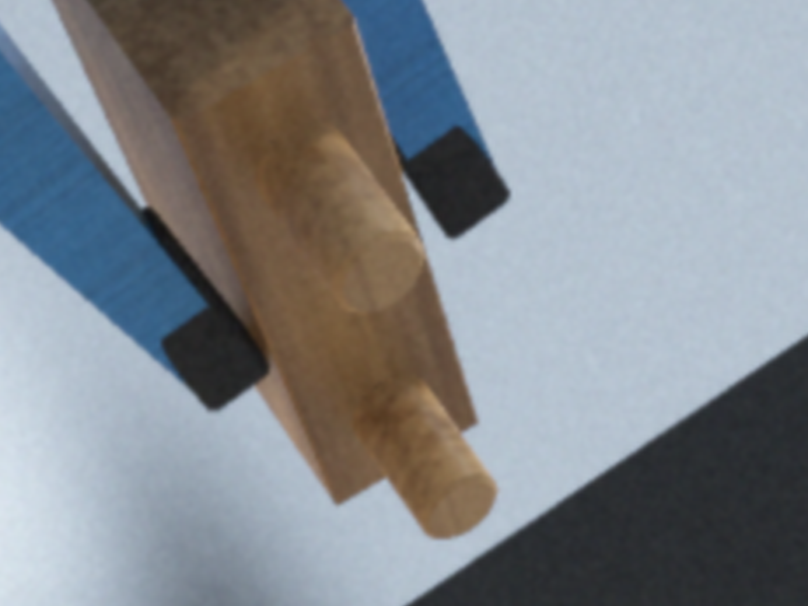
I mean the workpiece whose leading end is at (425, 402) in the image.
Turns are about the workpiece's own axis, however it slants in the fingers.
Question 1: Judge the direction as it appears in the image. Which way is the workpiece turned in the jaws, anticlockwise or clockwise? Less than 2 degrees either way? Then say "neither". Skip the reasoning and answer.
Clockwise
